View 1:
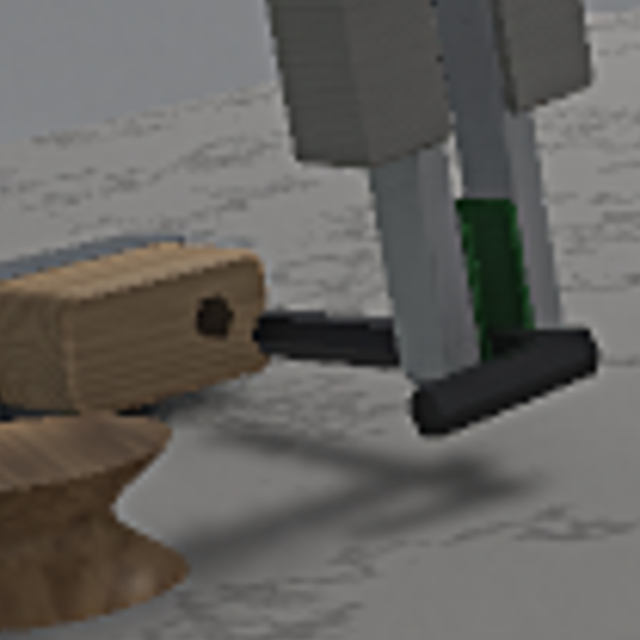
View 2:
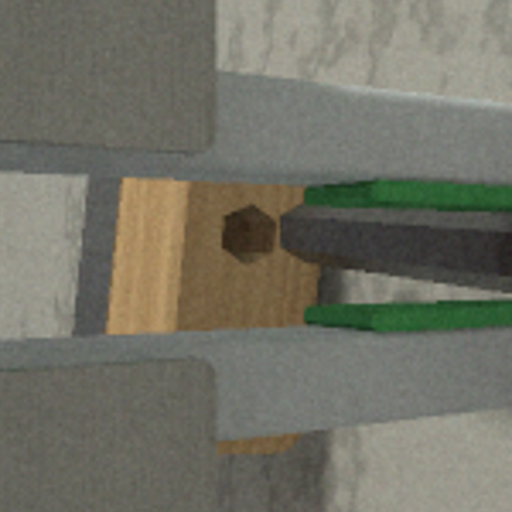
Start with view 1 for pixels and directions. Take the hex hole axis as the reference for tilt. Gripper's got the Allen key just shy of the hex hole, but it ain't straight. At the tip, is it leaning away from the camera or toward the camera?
Away
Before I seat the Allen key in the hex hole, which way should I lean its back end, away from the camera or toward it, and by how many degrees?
Away from the camera, by 3 degrees.
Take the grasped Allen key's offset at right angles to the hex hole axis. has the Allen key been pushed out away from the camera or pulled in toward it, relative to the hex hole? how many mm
pushed out away from the camera, 1 mm
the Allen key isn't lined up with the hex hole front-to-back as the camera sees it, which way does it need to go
forward, toward the camera
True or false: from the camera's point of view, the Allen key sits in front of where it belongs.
False
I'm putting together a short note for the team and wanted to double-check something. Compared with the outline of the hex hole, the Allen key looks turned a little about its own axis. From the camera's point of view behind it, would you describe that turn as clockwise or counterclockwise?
Counterclockwise
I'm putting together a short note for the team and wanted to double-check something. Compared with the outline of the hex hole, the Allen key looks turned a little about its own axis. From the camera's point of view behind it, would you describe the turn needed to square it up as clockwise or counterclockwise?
Clockwise
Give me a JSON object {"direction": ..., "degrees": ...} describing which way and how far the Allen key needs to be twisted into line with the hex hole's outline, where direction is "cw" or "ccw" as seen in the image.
{"direction": "cw", "degrees": 5}
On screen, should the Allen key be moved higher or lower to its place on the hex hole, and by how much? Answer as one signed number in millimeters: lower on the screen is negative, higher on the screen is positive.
+1 mm
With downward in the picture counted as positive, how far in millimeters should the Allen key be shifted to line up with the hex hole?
-1 mm
